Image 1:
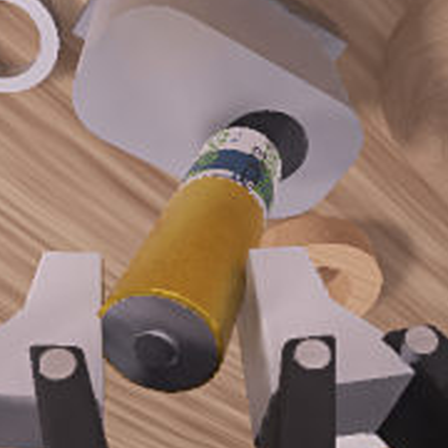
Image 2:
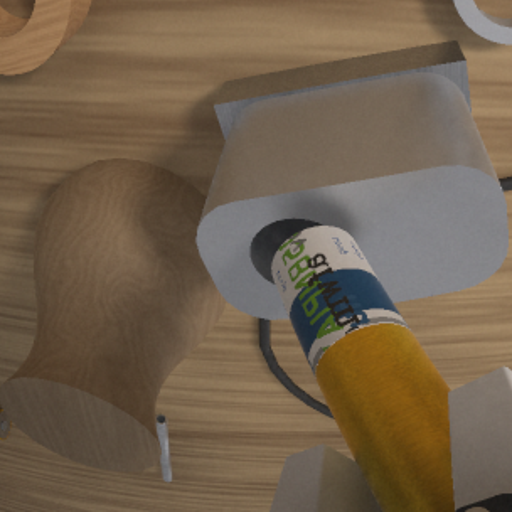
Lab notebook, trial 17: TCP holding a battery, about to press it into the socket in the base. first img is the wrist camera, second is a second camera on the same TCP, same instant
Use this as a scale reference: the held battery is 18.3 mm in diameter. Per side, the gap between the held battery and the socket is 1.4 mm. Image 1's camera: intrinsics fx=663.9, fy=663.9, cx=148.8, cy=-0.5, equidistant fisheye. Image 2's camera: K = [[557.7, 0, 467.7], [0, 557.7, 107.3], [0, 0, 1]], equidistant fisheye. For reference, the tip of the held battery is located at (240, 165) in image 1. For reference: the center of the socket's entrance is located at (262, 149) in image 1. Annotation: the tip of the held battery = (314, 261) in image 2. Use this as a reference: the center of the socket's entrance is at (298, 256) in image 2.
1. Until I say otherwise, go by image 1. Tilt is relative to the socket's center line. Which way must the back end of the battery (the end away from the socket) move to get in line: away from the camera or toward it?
Away from the camera

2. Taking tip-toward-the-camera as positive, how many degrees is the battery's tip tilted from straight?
-15.5 degrees

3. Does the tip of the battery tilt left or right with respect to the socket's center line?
right

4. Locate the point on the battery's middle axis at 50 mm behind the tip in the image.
(184, 287)

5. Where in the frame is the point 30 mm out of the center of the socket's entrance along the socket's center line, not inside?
(279, 237)

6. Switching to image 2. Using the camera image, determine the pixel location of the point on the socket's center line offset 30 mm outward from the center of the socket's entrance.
(292, 371)

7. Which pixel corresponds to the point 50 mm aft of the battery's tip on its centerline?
(431, 470)

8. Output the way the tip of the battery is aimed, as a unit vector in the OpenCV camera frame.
[-0.51, -0.42, 0.75]

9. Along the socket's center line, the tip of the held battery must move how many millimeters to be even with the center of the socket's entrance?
6 mm

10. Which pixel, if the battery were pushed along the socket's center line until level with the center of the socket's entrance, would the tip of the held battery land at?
(315, 242)

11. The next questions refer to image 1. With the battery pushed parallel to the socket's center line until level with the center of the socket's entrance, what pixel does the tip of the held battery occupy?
(238, 150)

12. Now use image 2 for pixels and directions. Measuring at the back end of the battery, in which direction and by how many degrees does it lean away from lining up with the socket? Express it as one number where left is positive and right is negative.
-19.2°

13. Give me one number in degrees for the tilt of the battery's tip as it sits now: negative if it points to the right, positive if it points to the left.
+19.2°
